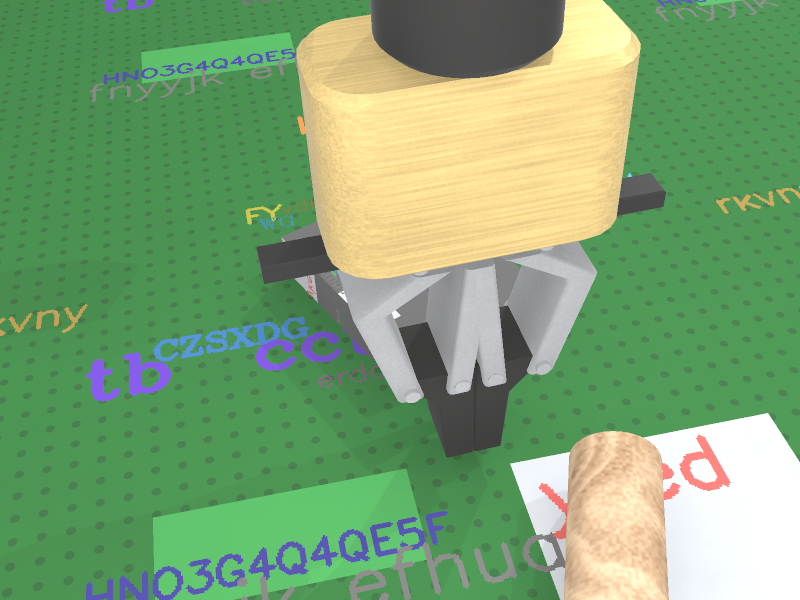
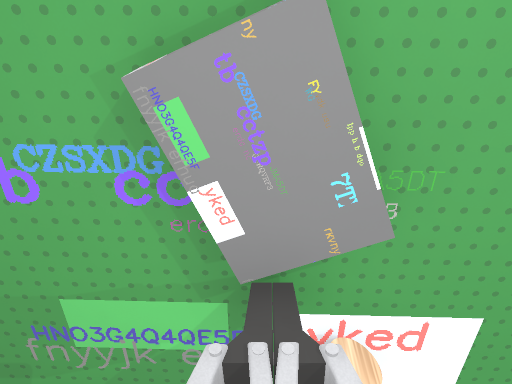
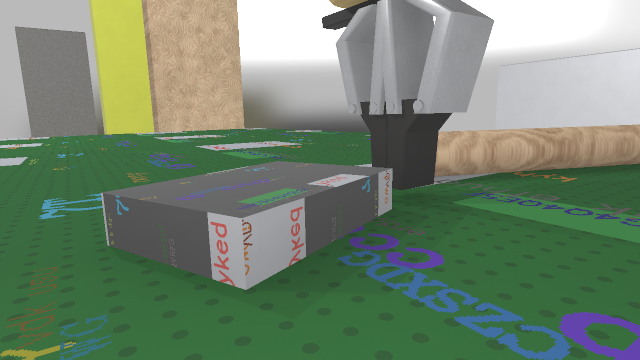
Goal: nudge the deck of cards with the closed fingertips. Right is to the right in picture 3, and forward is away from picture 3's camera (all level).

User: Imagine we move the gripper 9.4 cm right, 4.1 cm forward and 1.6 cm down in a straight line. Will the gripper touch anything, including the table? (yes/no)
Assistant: yes
